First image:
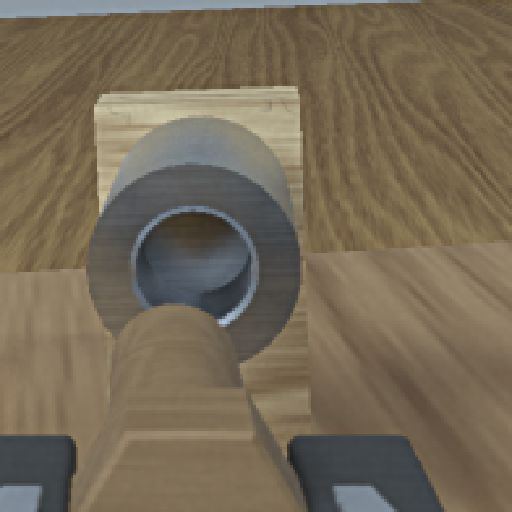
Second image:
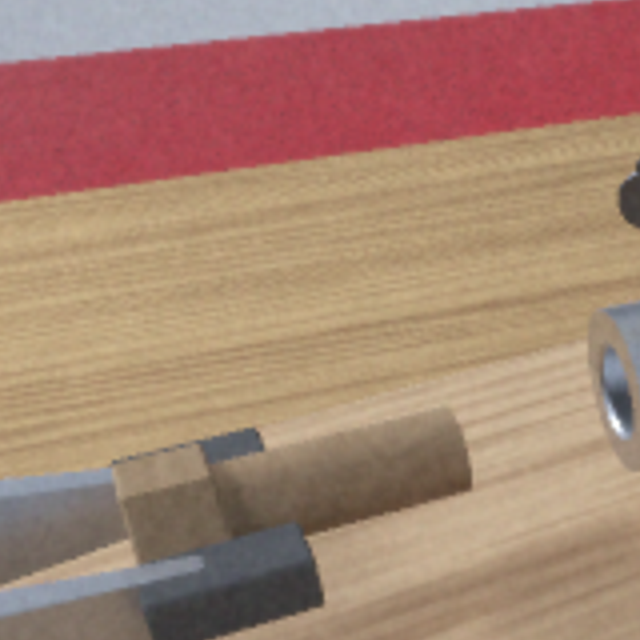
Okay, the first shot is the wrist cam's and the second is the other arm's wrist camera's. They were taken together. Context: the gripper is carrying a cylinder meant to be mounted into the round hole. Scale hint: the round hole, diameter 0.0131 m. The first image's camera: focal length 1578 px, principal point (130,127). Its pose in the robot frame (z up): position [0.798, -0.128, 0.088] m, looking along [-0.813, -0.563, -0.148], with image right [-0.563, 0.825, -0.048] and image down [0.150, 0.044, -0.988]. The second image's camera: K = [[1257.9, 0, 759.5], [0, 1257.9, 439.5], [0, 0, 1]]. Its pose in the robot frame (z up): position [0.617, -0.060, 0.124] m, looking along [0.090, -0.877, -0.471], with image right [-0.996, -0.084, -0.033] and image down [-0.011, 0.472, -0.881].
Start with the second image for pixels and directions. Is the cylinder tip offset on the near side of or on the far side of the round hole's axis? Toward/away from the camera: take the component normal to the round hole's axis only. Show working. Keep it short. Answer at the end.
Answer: The second image: leading end at (457,448), round hole at (615,391)
The first image: leading end at (174,365), round hole at (193,269)
Let g be the gap along the axis, d the offset away from the second image's camera, and s the offset downward in the second image
s ≈ 2.7 mm
In the second image it looks 23.1 mm out along the axis: 0.96 g + 0.27 d = 23.1
In the first image it looks -0.9 mm across the axis (right is positive): -0.82 d + 0.58 s = -0.9
Solving: g = 23.2 mm, d = 3.0 mm
So: far side
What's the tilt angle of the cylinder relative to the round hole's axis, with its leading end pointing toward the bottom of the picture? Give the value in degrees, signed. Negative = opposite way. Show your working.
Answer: Leading end at (457,448)
30 mm back along its center line: (230,508)
If it were straight, that would be at (228,502)
The difference has a component of 6.3 px toward the bottom of the picture
At about 7.75 px/mm, that's 6.3 / 7.75 = 0.8 mm
Its back end leans asin(0.8 / 30) = 2° that way, so its leading end points toward the top of the picture
So: -2
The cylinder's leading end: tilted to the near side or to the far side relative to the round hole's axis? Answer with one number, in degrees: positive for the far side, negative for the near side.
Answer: +3
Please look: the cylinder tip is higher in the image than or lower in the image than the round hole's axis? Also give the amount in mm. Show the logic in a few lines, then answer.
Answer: Leading end at (457,448), round hole at (615,391)
Gap along the axis ≈ 23.1 mm
Pushed straight in, it lands at (614,411)
Its miss has a component of 19.0 px toward the bottom of the picture
Scale that way ≈ 6.94 px/mm
Offset = 19.0 / 6.94 = 2.7 mm
So: lower, 2.7 mm
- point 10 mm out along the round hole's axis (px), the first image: (191,292)
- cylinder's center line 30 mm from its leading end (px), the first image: (184,479)
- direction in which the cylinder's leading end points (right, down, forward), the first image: [0.00, -0.15, 0.99]
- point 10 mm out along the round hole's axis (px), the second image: (548,407)
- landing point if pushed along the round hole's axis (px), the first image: (181,303)
